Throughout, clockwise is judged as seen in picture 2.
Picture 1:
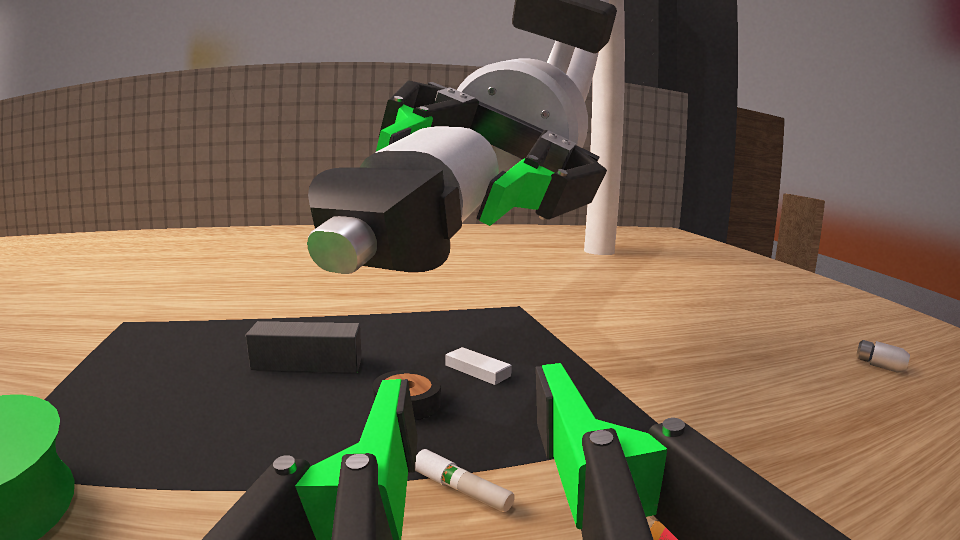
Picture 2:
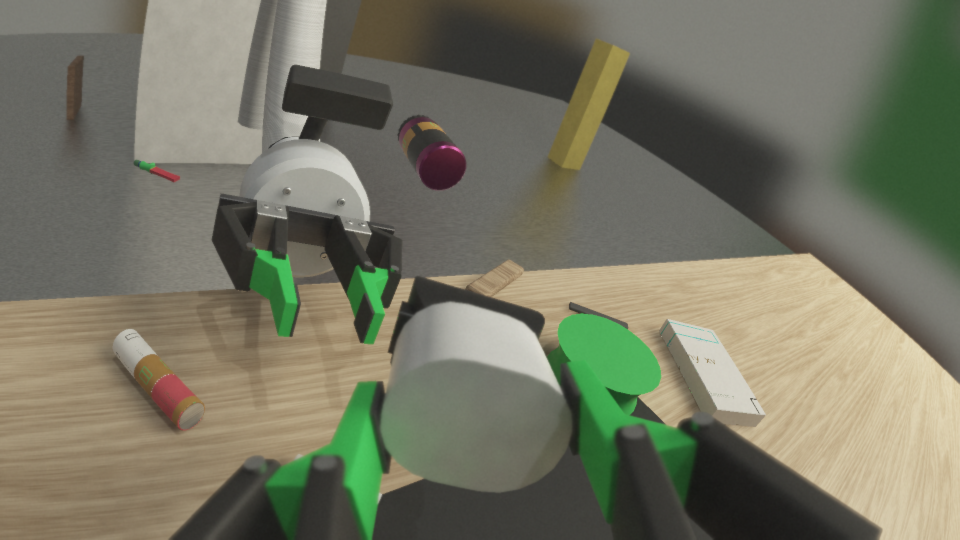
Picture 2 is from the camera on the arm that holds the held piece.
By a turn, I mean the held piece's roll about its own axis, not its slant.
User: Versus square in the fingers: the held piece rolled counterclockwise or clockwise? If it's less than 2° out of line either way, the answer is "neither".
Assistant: Clockwise

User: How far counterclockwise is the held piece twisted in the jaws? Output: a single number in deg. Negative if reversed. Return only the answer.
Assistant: -23
